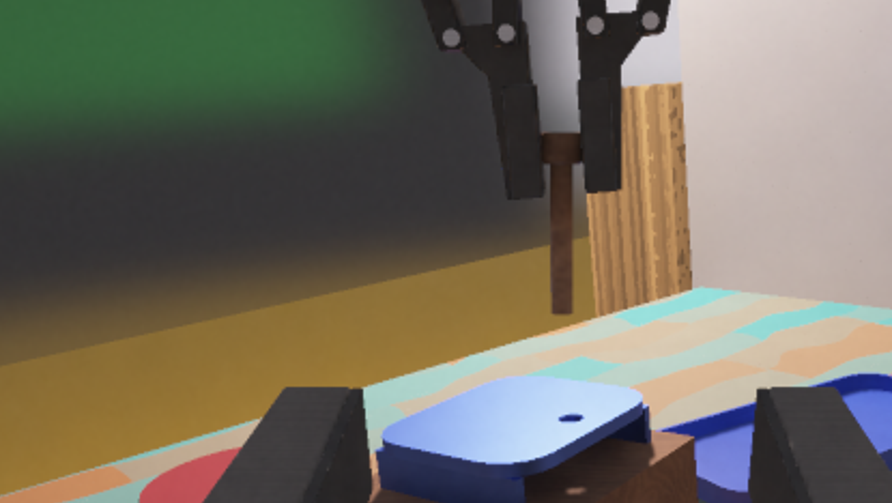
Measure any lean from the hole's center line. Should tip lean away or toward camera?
away
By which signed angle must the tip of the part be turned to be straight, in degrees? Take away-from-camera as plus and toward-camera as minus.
+4°
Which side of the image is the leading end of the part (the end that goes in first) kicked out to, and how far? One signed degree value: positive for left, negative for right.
5°
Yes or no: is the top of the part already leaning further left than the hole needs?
no
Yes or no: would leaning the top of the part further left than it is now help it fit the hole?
yes
